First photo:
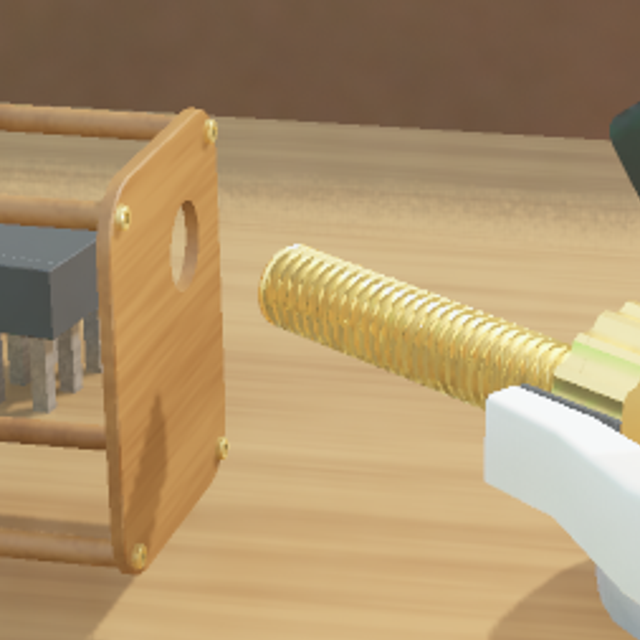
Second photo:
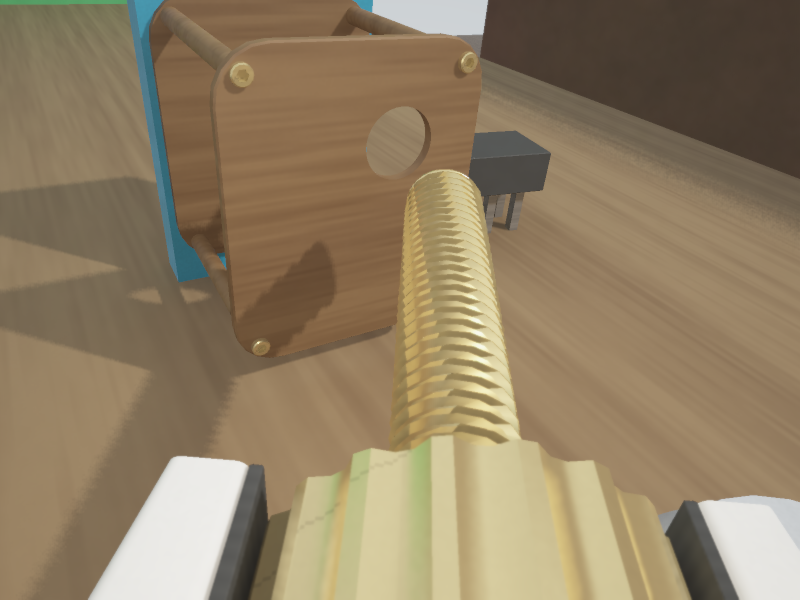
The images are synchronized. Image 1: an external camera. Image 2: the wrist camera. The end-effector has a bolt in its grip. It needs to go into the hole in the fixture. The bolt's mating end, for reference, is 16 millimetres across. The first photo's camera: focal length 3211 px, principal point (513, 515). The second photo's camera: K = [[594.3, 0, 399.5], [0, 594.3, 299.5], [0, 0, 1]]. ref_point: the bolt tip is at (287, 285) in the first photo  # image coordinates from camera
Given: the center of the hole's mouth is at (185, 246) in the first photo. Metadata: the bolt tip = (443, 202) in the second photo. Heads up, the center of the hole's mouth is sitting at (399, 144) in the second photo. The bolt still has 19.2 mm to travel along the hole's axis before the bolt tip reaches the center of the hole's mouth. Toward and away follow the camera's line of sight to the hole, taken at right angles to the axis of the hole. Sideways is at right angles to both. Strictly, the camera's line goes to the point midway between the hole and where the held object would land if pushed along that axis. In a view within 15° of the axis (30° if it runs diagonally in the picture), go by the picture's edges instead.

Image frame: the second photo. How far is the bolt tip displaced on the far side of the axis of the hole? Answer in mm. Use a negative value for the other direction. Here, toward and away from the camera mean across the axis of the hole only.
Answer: +4

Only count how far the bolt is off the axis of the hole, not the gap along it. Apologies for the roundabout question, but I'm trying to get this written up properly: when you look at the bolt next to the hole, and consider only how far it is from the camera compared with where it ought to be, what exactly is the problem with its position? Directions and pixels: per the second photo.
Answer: It's too far from the camera
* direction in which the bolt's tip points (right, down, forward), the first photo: [-0.72, -0.31, 0.62]
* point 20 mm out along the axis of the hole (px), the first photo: (291, 254)
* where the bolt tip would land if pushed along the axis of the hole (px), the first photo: (186, 277)
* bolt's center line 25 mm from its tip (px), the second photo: (446, 266)
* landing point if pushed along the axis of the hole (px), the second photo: (397, 169)
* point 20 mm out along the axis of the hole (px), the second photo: (448, 177)

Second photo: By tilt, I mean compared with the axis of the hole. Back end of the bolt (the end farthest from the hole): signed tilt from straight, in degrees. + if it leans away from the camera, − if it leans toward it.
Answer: -26°

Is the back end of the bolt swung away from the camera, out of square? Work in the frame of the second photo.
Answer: No

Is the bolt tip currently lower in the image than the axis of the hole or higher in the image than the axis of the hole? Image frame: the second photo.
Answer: lower

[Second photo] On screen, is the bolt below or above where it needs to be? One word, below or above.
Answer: below

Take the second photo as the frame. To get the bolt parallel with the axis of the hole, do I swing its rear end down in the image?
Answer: no

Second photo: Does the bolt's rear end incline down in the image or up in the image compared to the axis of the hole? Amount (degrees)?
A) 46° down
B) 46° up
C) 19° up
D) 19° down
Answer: D
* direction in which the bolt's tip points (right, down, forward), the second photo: [0.04, -0.58, 0.82]
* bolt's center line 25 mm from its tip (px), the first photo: (383, 322)

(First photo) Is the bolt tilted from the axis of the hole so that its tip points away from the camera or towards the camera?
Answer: away

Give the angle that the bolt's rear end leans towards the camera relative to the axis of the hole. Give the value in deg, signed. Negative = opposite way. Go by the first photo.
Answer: +30

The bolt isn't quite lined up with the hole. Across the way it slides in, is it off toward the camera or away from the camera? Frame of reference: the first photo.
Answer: away

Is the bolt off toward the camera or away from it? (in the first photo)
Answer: away
